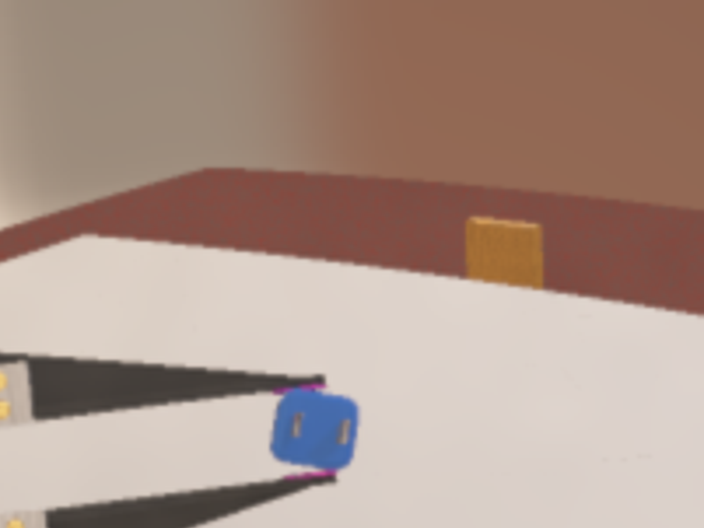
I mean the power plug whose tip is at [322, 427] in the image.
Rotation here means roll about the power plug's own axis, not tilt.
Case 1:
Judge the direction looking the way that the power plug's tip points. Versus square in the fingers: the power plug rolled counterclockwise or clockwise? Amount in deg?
Counterclockwise, 16°
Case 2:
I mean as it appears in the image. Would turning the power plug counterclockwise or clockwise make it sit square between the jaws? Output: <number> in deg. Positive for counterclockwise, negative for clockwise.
16
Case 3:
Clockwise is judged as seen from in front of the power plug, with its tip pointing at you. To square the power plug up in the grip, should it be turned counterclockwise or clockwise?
Counterclockwise
